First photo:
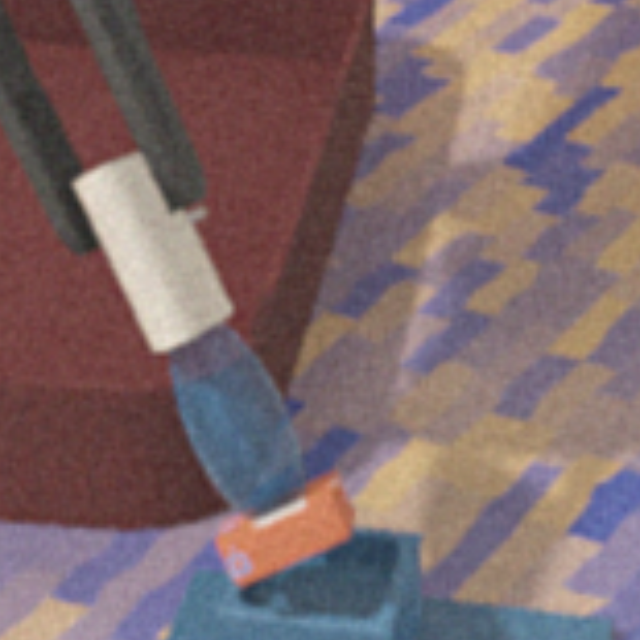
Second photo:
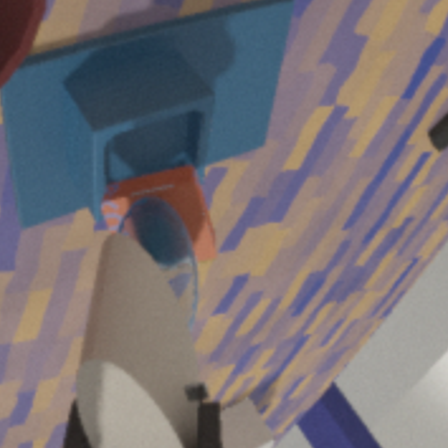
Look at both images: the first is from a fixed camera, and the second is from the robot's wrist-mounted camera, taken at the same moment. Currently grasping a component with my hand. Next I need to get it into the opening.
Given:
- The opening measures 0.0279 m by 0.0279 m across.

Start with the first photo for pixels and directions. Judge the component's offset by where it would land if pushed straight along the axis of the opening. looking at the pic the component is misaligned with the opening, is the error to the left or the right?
to the left
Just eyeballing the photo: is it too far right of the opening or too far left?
It's too far left.
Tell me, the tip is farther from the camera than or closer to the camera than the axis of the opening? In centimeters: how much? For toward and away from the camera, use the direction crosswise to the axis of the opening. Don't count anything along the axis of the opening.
Closer, 0.77 cm
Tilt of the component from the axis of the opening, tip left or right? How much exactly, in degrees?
Right, 24°
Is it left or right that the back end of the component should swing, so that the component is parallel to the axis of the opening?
Right
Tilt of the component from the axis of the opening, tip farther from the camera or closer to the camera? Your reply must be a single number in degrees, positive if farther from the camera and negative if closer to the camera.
-26
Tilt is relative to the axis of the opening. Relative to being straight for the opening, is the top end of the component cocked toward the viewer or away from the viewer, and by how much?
Away from the viewer, 26°
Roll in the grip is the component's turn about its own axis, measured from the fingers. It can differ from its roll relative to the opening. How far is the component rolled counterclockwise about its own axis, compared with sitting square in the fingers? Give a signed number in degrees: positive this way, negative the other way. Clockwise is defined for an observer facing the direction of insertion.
15
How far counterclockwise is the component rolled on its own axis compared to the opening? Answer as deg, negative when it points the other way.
15
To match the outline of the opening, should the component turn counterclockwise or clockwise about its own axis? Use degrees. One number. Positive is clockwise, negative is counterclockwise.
15
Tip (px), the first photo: (298, 551)
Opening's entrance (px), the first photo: (321, 570)
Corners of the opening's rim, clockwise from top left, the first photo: (269, 523), (403, 539), (376, 619), (236, 602)
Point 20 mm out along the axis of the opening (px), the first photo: (320, 486)
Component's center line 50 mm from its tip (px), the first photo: (187, 317)
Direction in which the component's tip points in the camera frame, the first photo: [0.42, 0.89, 0.16]
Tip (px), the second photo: (161, 211)
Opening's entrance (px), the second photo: (154, 161)
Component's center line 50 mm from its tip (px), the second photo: (151, 339)
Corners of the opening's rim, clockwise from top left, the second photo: (106, 138), (204, 108), (195, 180), (107, 212)
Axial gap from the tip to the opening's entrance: 1.01 cm
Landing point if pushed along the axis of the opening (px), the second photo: (144, 186)
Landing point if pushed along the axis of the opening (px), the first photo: (299, 593)
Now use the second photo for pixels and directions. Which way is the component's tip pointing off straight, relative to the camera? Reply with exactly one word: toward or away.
away
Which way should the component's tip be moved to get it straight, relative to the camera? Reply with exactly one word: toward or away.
toward
